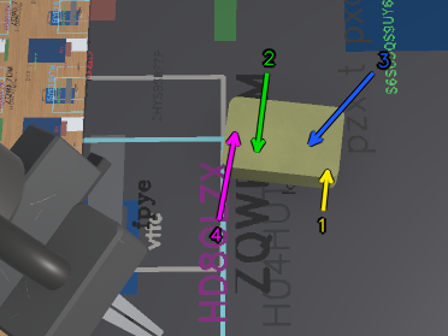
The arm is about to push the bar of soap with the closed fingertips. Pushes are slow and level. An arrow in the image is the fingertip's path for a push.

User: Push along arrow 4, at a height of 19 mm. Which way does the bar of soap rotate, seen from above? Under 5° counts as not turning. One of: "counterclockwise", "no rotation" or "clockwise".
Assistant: clockwise
